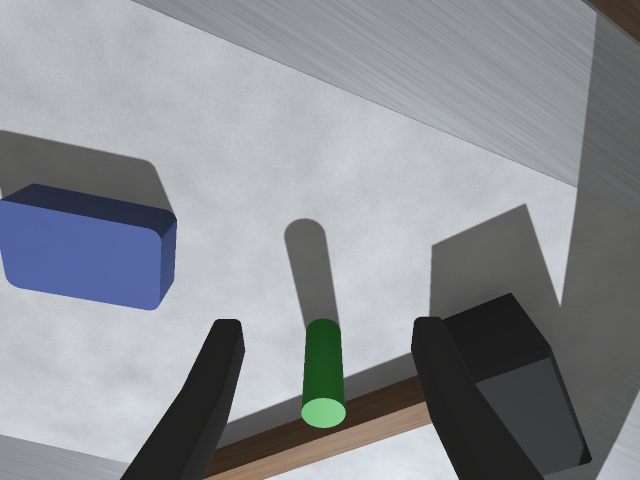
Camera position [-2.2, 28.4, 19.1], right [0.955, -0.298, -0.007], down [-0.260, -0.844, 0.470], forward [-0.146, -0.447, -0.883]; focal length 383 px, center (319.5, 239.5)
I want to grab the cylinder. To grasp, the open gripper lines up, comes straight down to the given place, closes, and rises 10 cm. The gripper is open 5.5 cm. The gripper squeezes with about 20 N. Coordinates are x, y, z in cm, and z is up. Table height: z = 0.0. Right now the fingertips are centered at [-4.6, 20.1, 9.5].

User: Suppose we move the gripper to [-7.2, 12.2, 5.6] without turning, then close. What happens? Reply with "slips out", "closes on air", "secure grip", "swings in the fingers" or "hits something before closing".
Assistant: secure grip

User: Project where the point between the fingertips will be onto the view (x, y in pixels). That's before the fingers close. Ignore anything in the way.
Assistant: [323, 406]

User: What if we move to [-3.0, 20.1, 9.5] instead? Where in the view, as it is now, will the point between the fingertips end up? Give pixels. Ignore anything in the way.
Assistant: [376, 325]

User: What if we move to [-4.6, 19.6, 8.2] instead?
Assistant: [331, 321]

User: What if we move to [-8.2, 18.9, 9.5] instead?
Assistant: [241, 384]
